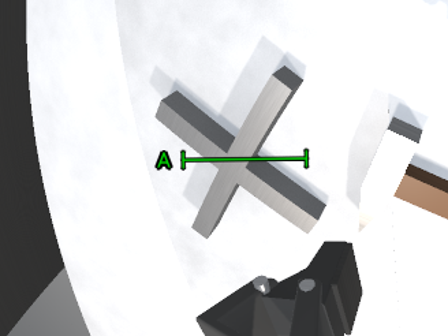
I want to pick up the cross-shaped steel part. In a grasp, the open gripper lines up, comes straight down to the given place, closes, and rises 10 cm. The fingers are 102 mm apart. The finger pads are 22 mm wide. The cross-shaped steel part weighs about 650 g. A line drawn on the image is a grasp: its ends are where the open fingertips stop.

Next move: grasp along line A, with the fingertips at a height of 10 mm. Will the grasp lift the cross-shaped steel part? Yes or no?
Yes
